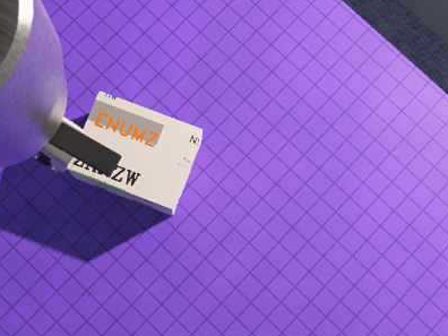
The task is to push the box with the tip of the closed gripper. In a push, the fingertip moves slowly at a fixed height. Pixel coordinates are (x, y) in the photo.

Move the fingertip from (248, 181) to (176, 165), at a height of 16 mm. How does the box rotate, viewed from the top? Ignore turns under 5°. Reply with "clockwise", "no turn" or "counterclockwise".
no turn
